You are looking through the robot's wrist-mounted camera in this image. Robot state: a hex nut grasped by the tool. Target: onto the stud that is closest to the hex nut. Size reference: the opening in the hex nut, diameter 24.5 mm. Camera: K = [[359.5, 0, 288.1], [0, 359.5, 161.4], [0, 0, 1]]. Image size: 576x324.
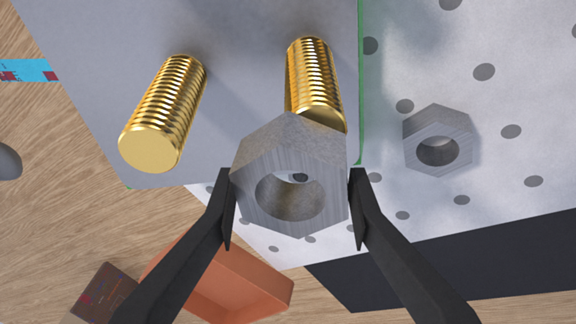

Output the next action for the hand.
Tilt the hex nut's tail end 6° right, pivoting on its leading end. Move the hex nut 8 mm right and 10 mm to the near side. Then push it straight on.
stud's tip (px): (315, 133)
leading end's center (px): (295, 159)
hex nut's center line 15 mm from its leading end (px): (291, 186)
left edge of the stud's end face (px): (286, 134)
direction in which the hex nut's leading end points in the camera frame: [0.11, -0.63, 0.77]
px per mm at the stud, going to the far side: 2.2
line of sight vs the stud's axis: 36°
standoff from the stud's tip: 3 mm
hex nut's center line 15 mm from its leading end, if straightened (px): (296, 187)
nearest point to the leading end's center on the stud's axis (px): (316, 137)
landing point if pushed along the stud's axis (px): (295, 155)
